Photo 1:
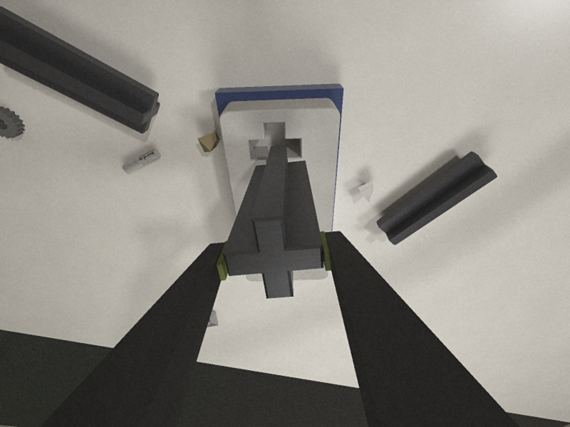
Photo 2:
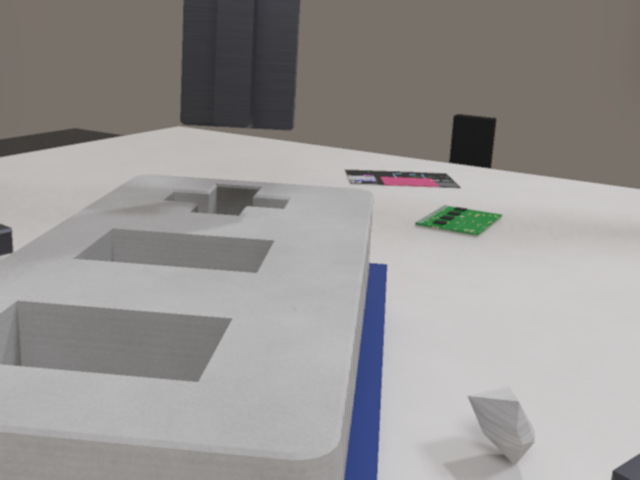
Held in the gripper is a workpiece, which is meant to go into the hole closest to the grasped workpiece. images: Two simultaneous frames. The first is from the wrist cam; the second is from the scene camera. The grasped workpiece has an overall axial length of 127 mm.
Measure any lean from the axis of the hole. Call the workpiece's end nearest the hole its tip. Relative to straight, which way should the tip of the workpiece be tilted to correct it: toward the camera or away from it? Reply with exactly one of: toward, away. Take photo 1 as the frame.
toward
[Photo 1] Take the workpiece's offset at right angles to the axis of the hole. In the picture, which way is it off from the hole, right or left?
right
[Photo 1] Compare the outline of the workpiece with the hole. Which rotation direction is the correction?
Clockwise
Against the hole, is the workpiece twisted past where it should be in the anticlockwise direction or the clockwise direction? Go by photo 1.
anticlockwise
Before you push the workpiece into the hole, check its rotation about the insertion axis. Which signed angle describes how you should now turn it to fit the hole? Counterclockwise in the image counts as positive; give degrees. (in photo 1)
-4°
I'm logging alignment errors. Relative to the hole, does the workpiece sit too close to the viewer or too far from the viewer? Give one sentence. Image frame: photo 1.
It sits too far from the viewer.
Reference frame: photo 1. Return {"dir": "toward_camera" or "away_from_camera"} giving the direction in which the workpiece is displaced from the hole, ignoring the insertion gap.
{"dir": "away_from_camera"}
